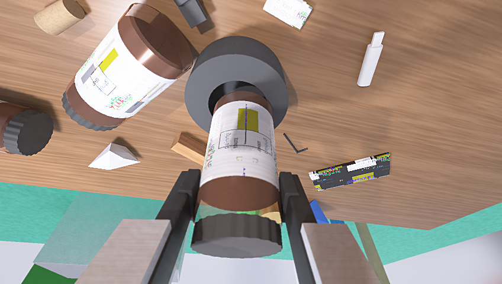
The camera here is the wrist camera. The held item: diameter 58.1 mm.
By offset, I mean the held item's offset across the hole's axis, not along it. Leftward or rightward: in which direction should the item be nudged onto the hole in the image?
Leftward
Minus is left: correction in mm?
-5.5 mm
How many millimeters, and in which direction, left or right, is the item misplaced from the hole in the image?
5.5 mm, right
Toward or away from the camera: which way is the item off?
Away from the camera
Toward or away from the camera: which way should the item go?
Toward the camera
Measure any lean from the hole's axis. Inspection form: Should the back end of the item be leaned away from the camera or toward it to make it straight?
The back end should be leaned 3° toward the camera.
